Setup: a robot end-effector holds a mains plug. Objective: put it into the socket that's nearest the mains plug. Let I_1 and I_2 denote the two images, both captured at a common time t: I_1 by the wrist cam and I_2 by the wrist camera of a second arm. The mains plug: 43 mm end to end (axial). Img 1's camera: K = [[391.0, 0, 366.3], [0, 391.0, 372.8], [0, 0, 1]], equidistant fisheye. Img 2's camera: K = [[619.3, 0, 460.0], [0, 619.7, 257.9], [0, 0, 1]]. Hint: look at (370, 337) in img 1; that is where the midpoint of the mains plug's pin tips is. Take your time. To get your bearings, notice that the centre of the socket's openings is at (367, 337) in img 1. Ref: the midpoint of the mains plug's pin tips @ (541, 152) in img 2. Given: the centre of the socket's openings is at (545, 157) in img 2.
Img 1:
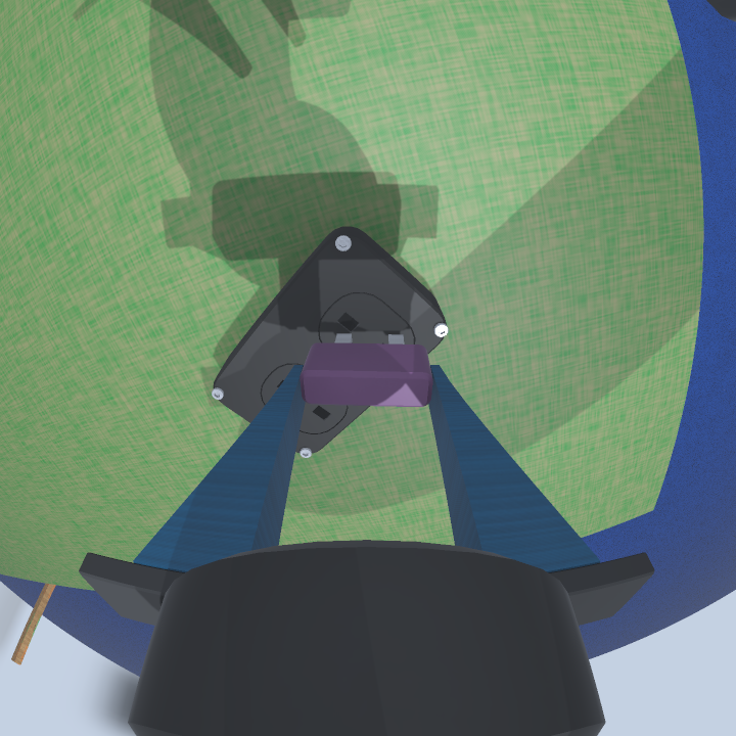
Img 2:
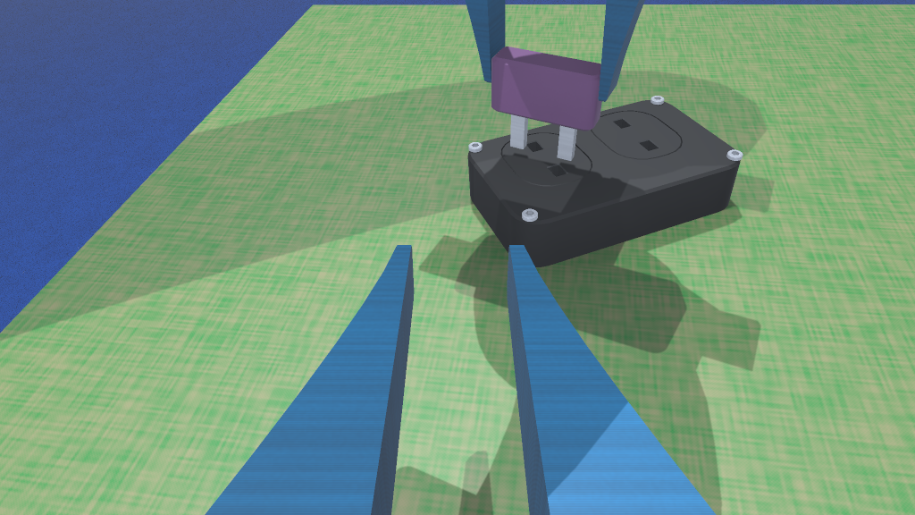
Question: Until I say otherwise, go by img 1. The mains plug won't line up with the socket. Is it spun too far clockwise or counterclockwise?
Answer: It's spun 42° too far counterclockwise.
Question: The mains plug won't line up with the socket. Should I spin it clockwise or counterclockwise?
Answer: Spin it 42° clockwise.
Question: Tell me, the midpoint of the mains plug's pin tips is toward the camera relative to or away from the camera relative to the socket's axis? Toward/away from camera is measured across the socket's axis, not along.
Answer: Toward
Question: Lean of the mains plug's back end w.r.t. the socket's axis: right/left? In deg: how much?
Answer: Left, 2°
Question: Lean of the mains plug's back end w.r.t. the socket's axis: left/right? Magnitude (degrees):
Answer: Left, 2°
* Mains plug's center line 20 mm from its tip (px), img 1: (368, 359)
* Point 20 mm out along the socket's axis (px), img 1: (367, 359)
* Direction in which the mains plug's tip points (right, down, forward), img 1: [0.04, -0.50, 0.86]
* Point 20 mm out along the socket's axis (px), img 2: (547, 117)
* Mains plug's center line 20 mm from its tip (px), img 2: (544, 111)
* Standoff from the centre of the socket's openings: 4 mm
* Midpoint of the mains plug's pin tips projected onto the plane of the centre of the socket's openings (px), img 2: (541, 159)
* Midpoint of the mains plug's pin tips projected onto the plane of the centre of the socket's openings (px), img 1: (370, 334)
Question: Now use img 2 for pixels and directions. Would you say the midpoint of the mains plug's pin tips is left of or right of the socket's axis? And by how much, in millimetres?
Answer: Left, 2 mm
